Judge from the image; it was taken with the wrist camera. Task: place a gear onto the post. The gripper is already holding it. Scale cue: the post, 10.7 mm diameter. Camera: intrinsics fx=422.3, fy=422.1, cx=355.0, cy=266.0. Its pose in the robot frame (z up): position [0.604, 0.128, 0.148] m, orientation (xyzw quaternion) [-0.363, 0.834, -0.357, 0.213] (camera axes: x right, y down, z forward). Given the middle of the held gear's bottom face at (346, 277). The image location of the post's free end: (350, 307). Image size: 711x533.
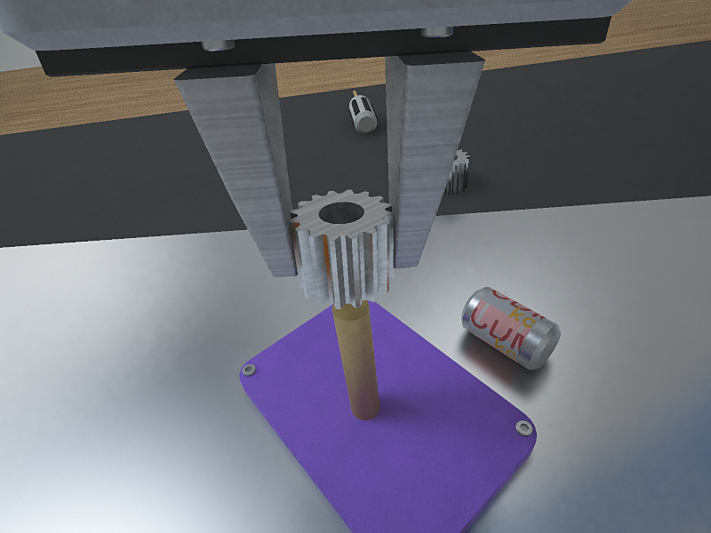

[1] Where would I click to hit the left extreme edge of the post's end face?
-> (332, 309)
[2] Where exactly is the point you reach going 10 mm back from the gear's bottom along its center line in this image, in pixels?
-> (343, 246)
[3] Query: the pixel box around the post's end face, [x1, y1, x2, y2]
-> [332, 293, 368, 320]
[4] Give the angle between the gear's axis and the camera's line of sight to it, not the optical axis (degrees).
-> 53°
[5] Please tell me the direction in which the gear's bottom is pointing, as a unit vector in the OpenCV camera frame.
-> [0.05, 0.81, 0.58]
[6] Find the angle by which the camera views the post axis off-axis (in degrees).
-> 44°
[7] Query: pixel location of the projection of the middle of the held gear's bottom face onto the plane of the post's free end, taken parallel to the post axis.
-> (350, 305)
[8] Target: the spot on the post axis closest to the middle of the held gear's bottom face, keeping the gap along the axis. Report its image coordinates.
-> (346, 279)
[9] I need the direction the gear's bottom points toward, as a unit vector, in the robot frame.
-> [-0.04, 0.10, -0.99]
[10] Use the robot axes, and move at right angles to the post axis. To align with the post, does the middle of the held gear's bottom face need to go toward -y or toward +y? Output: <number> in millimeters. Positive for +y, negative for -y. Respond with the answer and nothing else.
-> 0
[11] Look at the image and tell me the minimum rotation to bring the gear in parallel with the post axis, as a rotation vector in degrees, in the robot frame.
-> [-6, -2, 0]
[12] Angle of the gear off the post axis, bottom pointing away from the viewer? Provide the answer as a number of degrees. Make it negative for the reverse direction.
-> -5
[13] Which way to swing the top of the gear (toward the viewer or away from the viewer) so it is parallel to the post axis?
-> toward
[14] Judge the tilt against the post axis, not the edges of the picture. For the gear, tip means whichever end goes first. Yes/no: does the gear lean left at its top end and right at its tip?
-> no
